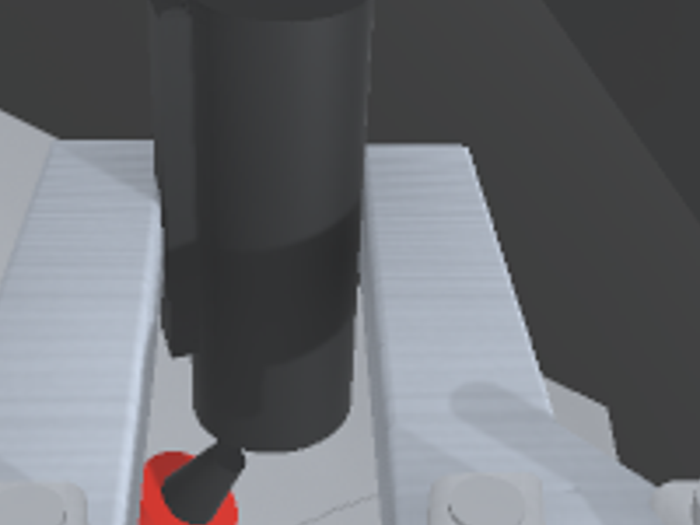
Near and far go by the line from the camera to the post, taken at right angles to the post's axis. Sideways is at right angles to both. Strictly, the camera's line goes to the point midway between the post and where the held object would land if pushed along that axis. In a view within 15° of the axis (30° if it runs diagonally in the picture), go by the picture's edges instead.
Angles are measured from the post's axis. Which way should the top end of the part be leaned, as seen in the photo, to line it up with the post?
Right

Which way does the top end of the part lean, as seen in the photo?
Left

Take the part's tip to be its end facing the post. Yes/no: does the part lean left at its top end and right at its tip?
yes

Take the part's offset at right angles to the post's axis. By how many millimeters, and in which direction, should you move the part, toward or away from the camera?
2.2 mm toward the camera
